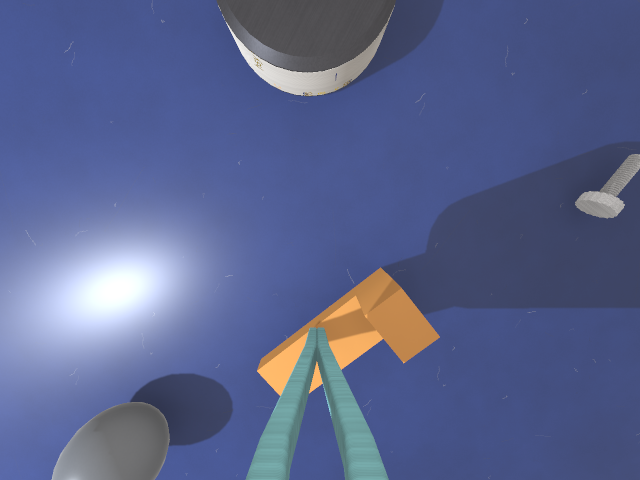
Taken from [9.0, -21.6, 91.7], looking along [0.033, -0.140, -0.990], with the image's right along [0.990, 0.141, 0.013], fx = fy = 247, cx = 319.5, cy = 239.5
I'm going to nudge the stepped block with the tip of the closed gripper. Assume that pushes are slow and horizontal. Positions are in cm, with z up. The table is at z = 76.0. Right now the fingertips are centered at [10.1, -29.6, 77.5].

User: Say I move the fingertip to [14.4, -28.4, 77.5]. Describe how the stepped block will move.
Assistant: It slides along with almost no turn.
